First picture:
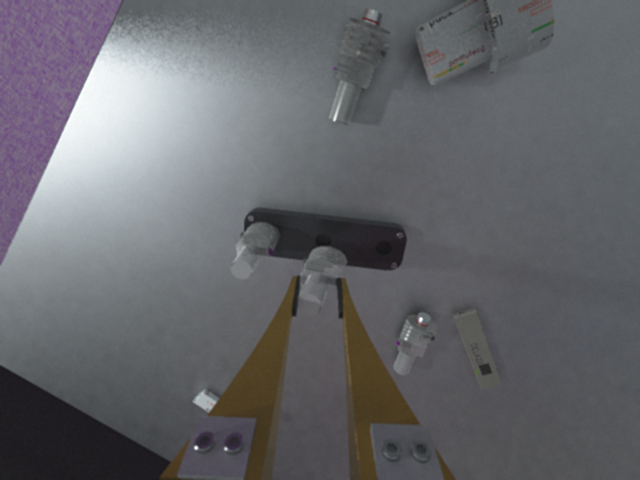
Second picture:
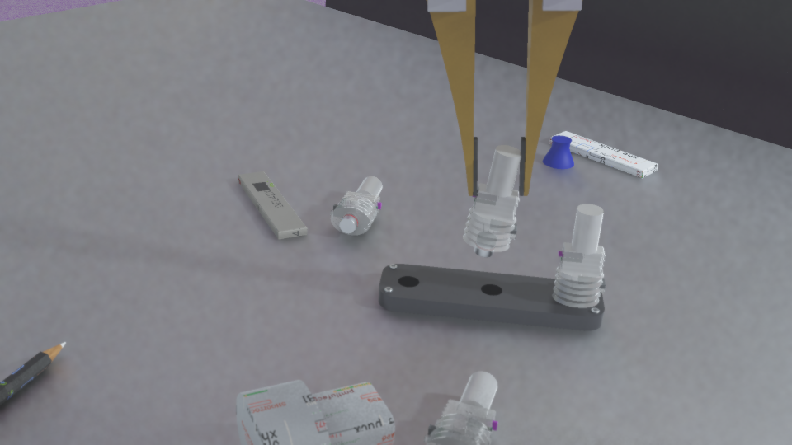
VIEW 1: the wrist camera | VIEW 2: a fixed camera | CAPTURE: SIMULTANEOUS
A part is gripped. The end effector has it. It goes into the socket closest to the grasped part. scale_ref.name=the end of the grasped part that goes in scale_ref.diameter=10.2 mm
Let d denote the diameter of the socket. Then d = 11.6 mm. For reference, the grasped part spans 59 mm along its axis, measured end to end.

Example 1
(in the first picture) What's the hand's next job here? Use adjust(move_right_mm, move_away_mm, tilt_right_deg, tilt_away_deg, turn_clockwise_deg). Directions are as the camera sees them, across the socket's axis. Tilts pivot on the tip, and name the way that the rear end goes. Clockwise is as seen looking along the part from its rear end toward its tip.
adjust(-6.5, 1.6, 7, 1, 0)
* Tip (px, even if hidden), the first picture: [329, 255]
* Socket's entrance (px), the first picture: [323, 240]
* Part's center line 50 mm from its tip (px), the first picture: [313, 294]
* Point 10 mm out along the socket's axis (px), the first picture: [321, 246]
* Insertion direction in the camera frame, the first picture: [0.10, -0.43, 0.90]
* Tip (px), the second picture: [483, 252]
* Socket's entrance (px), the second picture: [491, 289]
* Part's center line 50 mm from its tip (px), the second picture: [504, 168]
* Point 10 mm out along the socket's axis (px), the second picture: [493, 273]
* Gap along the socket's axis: 22.9 mm
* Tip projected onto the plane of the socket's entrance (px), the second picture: [479, 289]
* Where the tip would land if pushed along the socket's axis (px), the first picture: [332, 240]
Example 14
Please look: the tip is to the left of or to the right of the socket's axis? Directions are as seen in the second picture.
Left
